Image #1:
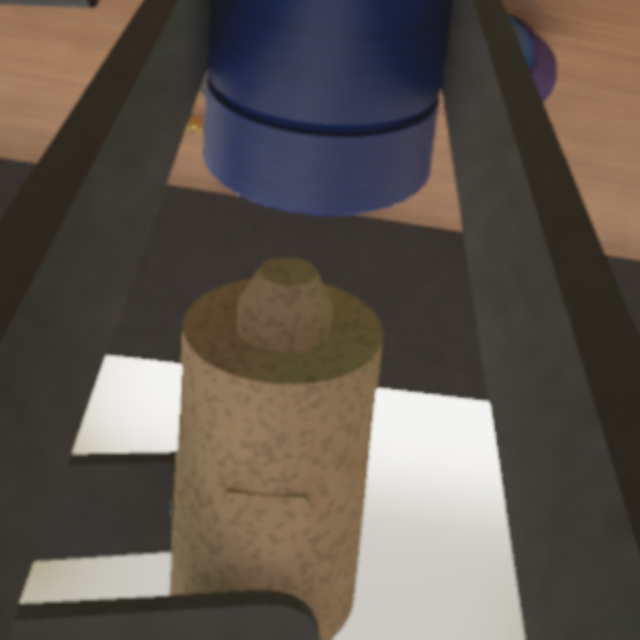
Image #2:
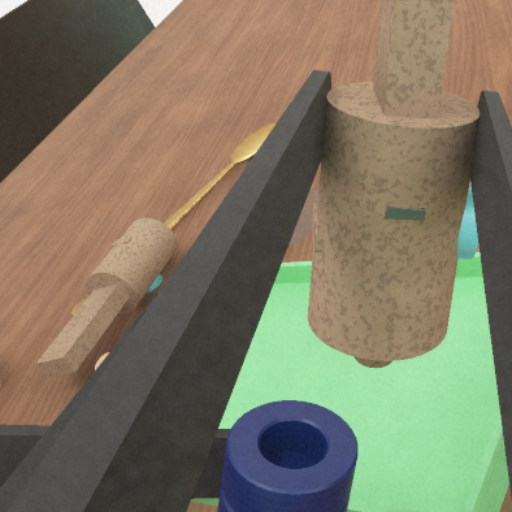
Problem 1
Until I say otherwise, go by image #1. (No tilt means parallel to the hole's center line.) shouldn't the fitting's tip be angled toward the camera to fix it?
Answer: yes
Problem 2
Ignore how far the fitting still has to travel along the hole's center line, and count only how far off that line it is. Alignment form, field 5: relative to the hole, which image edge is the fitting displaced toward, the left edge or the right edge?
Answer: Left edge
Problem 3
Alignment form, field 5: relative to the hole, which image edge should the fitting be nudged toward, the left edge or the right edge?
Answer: Right edge
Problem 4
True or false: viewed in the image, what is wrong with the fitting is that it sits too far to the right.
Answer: False
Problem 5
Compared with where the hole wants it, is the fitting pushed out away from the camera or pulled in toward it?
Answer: Pushed out
